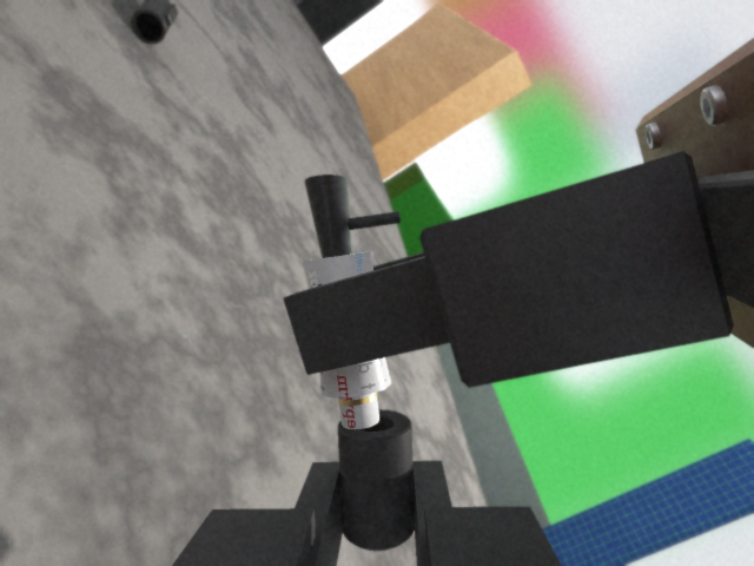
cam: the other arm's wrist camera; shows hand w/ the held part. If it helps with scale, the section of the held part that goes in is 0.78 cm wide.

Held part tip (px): (360, 422)
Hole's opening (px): (374, 422)
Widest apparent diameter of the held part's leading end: 38 px
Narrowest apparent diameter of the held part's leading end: 12 px
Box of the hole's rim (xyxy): [354, 415, 394, 430]
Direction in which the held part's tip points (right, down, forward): [0.14, 0.99, 0.07]
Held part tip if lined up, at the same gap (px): (374, 419)
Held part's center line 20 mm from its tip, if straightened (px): (356, 325)
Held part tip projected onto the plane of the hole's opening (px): (361, 425)

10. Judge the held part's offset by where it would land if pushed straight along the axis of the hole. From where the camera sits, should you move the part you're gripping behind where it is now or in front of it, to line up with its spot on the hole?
Behind

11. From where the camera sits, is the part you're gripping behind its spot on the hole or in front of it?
In front

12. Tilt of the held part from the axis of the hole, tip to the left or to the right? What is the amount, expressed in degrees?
6° right

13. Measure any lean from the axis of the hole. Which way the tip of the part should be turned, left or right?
It should be turned to the left.

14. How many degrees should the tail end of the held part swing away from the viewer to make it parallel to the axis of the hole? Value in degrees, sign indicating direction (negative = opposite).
-4

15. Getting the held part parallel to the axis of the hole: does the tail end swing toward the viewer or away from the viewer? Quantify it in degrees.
4° toward
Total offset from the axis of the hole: 3.0 mm
